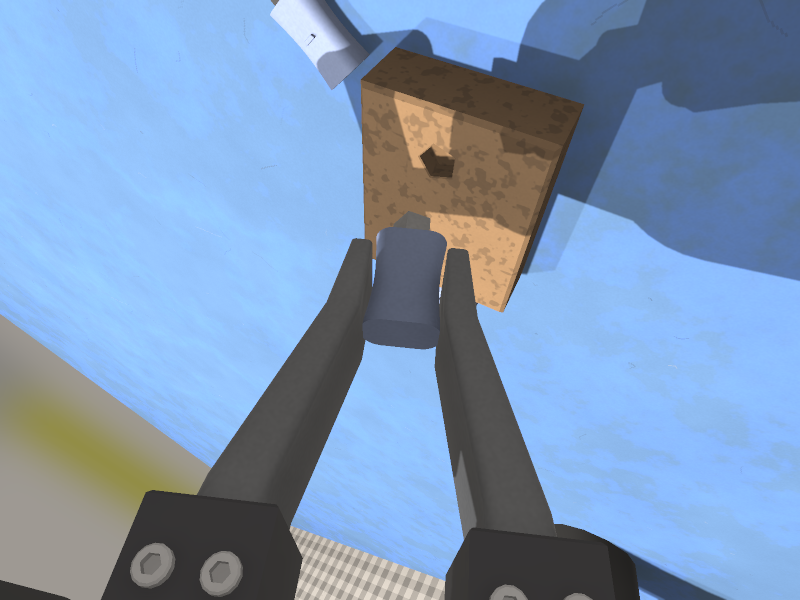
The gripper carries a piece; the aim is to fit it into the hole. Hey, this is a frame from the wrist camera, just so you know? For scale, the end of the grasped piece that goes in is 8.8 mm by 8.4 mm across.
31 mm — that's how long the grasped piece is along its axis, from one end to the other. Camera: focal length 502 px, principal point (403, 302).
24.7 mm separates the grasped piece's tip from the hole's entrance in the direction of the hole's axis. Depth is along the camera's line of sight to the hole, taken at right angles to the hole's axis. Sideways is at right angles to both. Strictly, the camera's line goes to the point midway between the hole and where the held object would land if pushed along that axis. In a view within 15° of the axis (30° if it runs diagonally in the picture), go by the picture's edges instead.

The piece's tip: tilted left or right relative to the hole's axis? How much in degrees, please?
Left, 19.4°
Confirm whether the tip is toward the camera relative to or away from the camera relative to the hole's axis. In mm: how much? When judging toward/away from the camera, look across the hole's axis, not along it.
Toward, 3.2 mm
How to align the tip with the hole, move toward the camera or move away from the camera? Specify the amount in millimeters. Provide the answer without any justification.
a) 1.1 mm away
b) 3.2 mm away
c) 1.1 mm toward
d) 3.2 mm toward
b
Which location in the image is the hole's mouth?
(437, 163)
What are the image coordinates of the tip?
(413, 224)
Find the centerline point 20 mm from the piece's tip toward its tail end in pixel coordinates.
(405, 292)
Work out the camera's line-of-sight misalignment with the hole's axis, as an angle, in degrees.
42.3°
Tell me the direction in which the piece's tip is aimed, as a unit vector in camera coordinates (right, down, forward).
[0.09, -0.80, 0.60]
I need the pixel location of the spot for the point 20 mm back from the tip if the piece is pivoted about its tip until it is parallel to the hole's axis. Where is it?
(371, 284)
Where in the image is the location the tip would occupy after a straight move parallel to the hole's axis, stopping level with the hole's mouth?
(455, 165)
